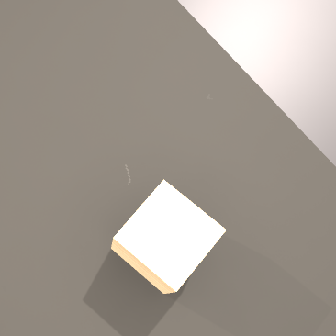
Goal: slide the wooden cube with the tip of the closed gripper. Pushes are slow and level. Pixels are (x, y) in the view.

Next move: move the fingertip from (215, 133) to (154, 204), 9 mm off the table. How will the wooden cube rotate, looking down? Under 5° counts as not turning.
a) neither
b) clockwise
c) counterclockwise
c
